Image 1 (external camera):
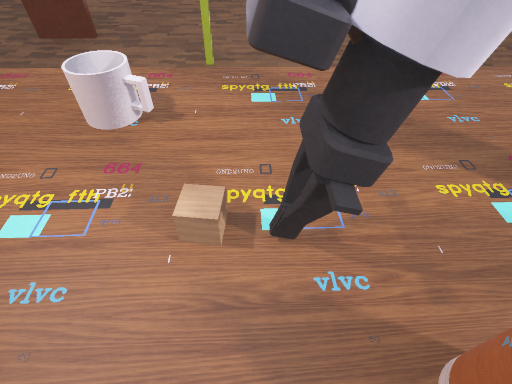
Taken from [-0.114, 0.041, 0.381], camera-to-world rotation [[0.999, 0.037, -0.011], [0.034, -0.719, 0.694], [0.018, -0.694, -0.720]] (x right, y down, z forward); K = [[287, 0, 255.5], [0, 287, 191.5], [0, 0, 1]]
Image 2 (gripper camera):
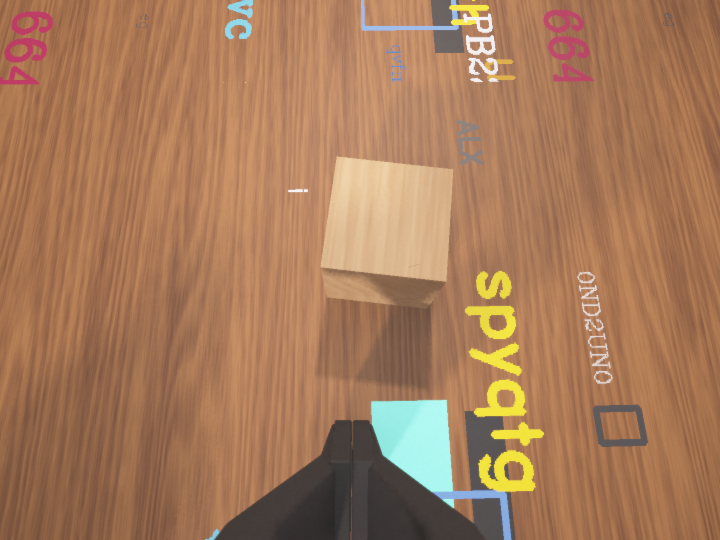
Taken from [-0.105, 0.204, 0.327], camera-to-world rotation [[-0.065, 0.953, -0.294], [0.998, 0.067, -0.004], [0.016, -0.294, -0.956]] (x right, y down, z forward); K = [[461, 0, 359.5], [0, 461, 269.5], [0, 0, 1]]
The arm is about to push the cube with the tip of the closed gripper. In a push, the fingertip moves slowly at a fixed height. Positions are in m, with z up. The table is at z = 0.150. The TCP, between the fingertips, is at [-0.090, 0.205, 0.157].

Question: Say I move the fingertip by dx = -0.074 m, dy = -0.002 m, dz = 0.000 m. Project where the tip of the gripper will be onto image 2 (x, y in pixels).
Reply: [359, 254]

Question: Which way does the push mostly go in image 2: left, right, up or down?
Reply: up

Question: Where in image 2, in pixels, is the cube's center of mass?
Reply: [385, 238]

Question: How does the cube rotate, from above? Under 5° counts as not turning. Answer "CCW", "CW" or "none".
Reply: CW

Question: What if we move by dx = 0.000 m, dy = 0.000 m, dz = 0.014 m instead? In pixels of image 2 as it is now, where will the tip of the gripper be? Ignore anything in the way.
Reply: [351, 462]
